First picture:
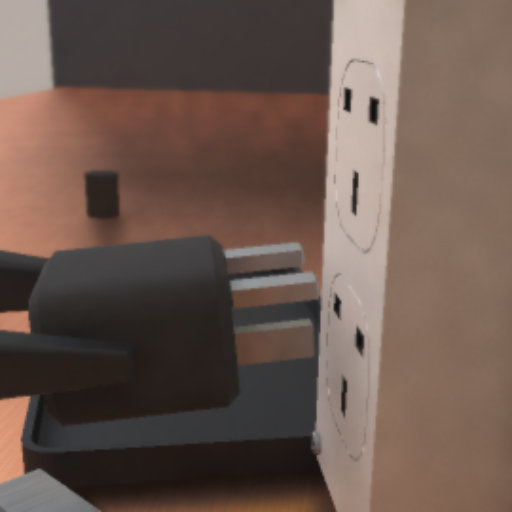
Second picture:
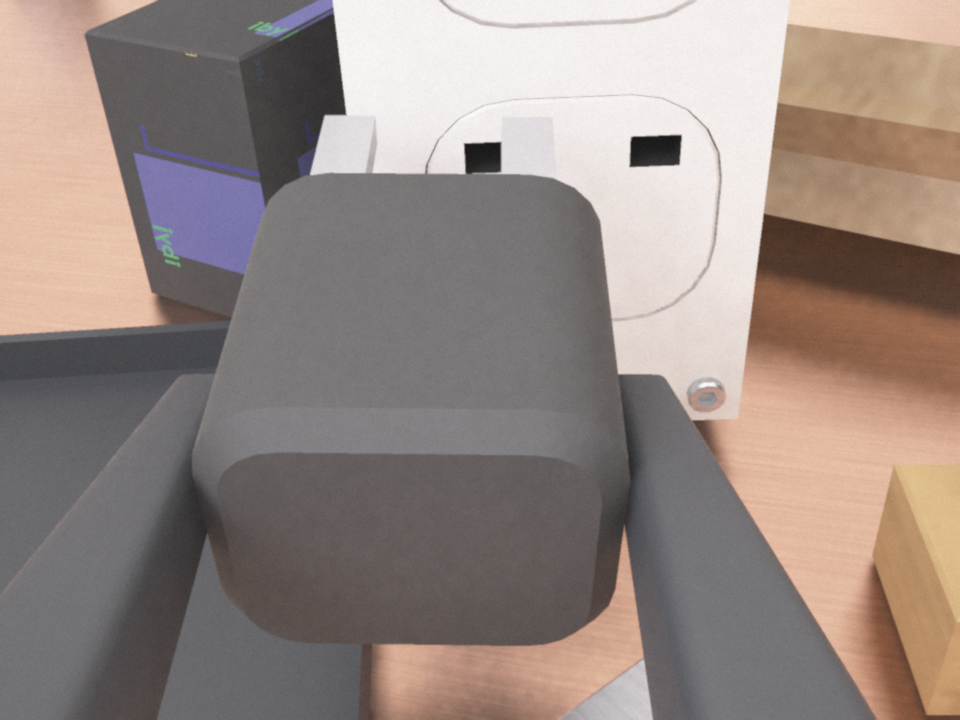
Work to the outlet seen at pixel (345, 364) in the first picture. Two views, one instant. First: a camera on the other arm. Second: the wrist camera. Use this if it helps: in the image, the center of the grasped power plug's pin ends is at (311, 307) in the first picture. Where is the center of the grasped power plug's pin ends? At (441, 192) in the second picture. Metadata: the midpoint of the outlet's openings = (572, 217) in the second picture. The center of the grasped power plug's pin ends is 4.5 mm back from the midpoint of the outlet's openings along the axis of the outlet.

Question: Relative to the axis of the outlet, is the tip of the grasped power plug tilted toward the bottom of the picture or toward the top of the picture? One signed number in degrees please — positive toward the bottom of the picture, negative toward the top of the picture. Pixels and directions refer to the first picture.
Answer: -4.9

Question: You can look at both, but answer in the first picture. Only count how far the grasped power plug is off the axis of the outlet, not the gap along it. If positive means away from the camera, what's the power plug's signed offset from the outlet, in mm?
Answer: +14.0 mm

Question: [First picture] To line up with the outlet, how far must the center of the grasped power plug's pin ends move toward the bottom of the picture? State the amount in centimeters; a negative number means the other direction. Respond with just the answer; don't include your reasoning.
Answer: 1.27

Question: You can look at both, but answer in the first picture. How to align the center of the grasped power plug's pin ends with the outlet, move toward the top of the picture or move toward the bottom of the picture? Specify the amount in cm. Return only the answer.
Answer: down, 1.27 cm

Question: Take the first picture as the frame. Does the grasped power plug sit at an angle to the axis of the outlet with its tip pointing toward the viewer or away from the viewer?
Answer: toward

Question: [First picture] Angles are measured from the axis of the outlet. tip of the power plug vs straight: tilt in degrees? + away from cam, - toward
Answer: -3.2°

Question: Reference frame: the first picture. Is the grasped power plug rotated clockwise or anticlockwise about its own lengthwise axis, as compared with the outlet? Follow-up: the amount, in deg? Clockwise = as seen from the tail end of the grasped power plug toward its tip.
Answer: clockwise, 2.4 degrees
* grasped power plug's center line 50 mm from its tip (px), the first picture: (93, 331)
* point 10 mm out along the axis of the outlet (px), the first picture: (299, 365)
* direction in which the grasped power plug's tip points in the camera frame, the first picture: [0.99, -0.11, 0.06]
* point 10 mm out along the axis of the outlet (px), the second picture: (577, 254)
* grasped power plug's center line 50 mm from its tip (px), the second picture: (419, 475)
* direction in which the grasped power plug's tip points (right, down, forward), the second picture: [0.02, -0.67, 0.75]
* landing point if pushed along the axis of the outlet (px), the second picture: (441, 177)
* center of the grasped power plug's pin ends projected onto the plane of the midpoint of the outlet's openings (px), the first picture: (331, 307)
